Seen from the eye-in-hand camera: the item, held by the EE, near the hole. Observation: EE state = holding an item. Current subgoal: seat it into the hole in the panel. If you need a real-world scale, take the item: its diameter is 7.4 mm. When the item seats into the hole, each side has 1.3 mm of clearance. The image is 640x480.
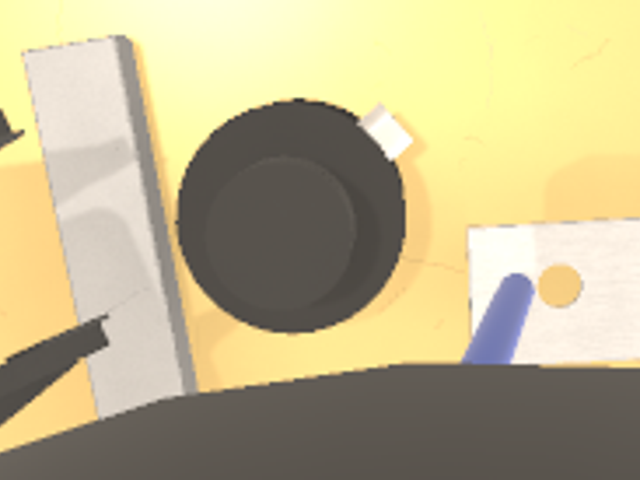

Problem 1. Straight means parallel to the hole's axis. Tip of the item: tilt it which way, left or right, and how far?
9° to the left
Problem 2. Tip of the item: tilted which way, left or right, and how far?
9° to the right
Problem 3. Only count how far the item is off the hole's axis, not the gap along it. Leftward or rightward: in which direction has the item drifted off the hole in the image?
Leftward
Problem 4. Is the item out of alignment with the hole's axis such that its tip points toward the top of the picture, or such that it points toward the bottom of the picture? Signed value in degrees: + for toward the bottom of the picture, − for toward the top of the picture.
0
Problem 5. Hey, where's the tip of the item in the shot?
(516, 291)
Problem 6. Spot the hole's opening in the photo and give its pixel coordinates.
(559, 286)
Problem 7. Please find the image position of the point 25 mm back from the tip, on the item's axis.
(507, 312)
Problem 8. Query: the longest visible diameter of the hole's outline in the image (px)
45 px
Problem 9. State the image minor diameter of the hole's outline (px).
43 px
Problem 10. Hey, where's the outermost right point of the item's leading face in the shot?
(534, 291)
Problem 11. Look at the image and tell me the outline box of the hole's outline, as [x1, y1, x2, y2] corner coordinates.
[537, 264, 582, 308]
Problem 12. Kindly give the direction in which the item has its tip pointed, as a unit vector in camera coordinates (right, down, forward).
[0.20, -0.23, 0.95]
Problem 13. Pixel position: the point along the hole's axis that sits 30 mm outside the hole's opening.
(577, 309)
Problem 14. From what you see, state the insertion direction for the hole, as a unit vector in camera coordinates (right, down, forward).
[0.05, -0.23, 0.97]
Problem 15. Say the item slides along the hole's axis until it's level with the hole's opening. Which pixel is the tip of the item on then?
(506, 273)
